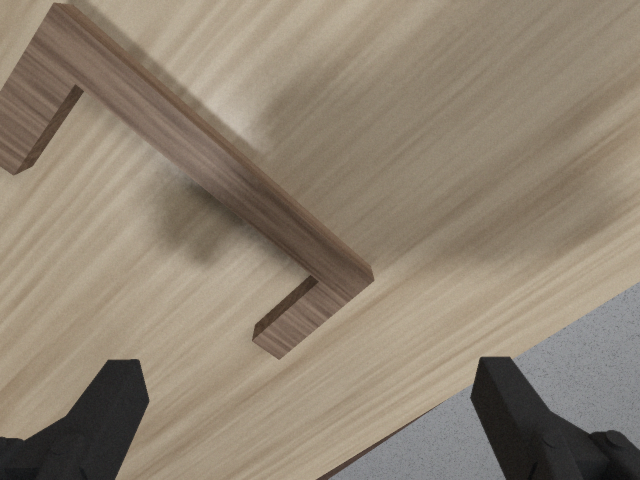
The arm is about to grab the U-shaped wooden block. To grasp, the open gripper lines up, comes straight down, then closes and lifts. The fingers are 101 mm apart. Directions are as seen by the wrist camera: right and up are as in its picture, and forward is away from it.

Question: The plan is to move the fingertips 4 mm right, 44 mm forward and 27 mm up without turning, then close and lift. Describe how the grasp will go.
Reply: It's held firmly, and lifts cleanly.

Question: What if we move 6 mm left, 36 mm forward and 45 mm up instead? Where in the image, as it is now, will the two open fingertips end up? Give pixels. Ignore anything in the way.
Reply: (168, 234) and (425, 234)

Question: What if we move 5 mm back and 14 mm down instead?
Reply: (138, 433) and (480, 429)

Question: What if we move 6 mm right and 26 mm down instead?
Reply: (163, 466) and (492, 462)

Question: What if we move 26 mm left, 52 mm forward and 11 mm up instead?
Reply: (135, 314) and (369, 313)

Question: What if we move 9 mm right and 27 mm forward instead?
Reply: (199, 356) and (471, 354)

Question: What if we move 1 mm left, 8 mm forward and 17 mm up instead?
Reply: (152, 321) and (463, 319)
